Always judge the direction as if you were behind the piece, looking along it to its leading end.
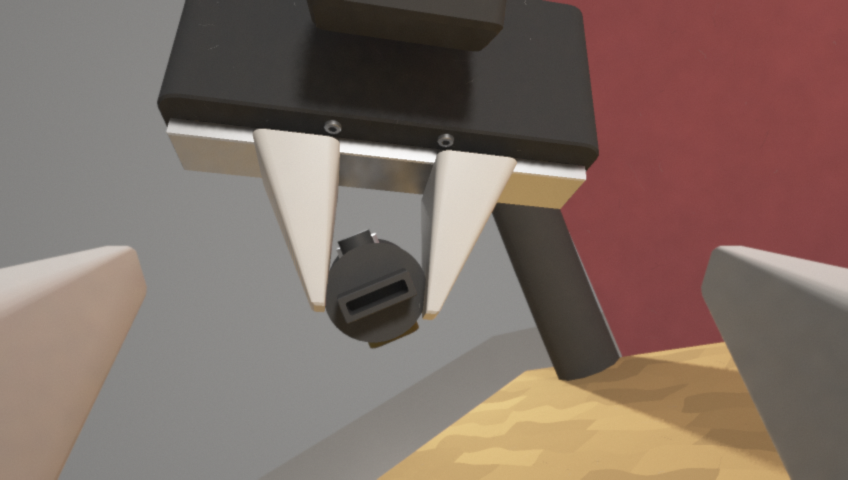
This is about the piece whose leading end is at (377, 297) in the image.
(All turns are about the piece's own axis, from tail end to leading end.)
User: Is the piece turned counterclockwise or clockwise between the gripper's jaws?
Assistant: clockwise

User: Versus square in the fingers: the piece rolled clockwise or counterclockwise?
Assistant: clockwise
